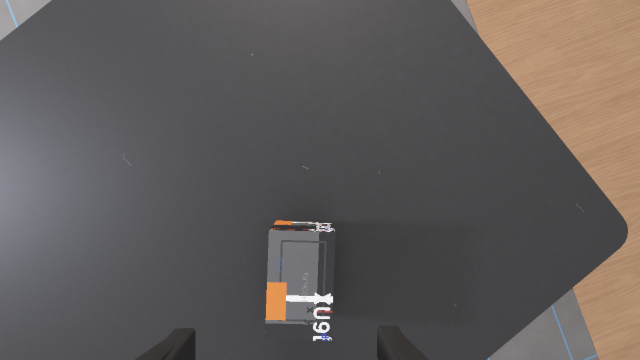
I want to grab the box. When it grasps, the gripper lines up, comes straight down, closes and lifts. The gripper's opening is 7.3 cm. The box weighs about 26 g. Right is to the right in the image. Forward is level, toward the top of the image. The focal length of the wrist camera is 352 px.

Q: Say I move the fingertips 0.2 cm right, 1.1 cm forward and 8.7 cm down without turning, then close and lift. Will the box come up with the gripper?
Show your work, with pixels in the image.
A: Open fingertips: (243, 264) and (355, 263)
Their height above the table: 1.3 cm
Way in: clear.
The fingers overlap it by 3.1 cm from their tips.
Width at the pads: 3.7 cm
Once gripped, the pads press on it head-on.
Weight: about 26 g
Center of mass: (301, 274), 0.5 cm horizontally from the middle of where it's gripped
The pads can hold that.
Answer: Yes.
